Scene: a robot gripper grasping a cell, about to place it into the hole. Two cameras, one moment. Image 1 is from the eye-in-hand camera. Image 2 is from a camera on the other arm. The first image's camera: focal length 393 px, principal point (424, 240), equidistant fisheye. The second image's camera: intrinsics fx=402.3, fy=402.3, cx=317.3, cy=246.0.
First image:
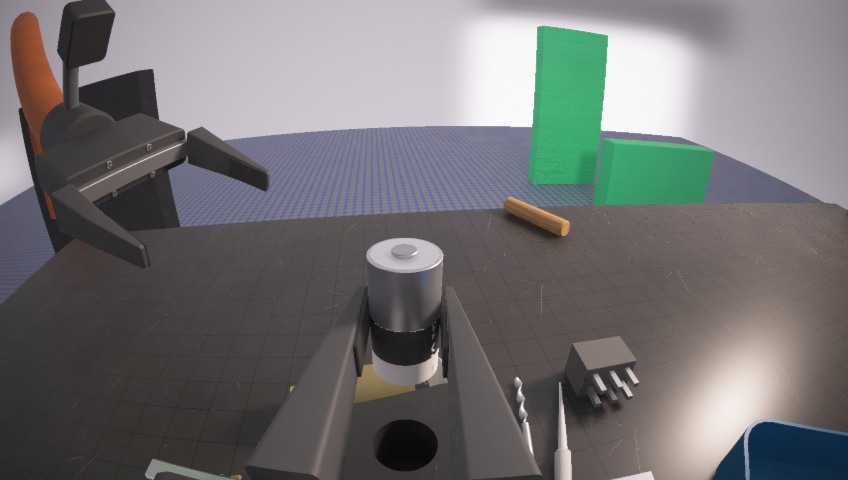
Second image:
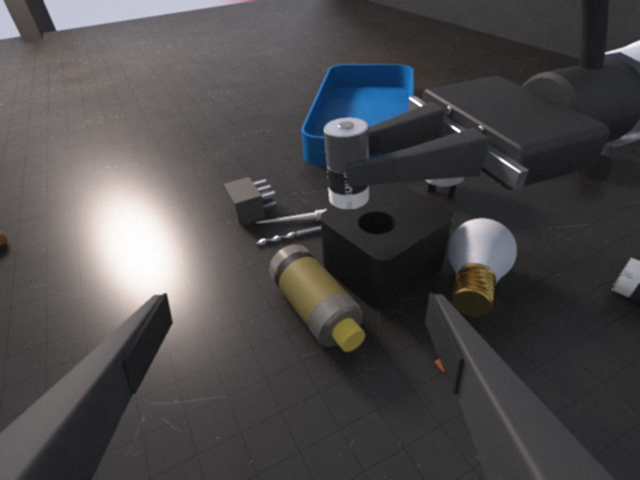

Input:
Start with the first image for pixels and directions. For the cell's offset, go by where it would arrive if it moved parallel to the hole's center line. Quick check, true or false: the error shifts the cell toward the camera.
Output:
False
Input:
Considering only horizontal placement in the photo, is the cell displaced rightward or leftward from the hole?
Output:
It's displaced rightward.
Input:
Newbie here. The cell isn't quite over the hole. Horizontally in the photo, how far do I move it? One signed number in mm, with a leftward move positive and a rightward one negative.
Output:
+1.8 mm
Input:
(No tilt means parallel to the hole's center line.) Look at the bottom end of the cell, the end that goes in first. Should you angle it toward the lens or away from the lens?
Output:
away
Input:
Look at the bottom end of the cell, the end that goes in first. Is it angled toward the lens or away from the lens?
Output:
toward
